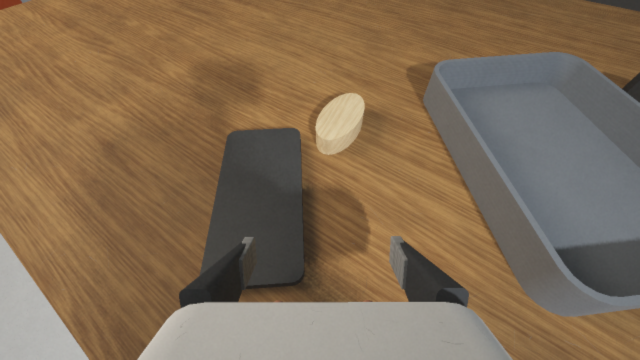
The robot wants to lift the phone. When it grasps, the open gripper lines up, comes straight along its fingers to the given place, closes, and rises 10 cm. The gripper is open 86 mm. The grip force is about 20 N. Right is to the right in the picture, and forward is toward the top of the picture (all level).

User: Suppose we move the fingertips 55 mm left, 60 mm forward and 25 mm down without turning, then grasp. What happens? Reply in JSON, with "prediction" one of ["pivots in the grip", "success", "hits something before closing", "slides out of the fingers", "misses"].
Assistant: {"prediction": "success"}
